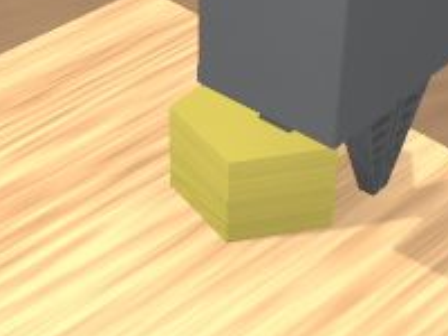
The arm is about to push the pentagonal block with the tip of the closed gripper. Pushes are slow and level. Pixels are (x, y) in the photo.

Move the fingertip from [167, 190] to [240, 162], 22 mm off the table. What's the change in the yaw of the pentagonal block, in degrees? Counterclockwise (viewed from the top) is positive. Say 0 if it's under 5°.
15
